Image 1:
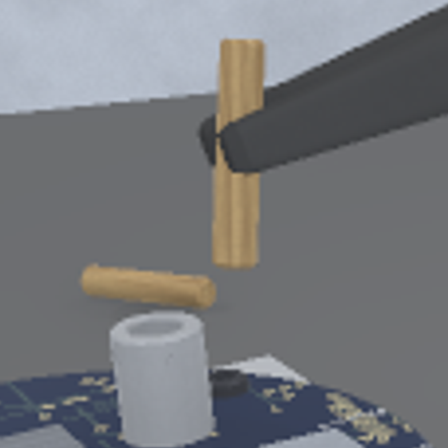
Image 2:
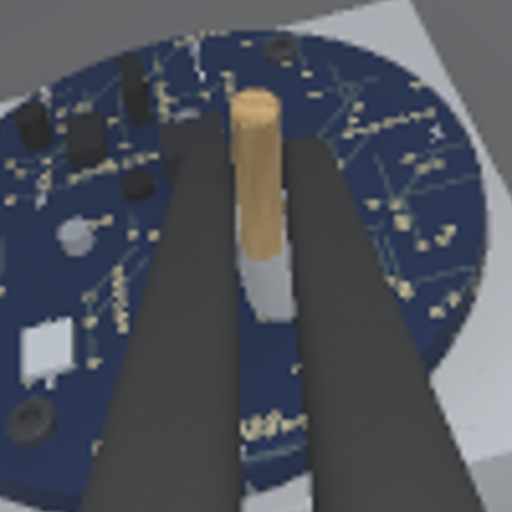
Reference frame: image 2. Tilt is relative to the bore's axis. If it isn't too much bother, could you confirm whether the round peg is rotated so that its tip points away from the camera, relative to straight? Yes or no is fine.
Yes
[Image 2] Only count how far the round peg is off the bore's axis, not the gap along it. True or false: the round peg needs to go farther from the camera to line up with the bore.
True
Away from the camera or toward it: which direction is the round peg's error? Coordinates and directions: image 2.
Toward the camera.
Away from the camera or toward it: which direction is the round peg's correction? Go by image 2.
Away from the camera.
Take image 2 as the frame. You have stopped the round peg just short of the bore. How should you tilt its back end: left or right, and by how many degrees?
Left, 7°
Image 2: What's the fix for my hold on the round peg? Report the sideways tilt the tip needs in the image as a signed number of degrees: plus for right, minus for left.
7°
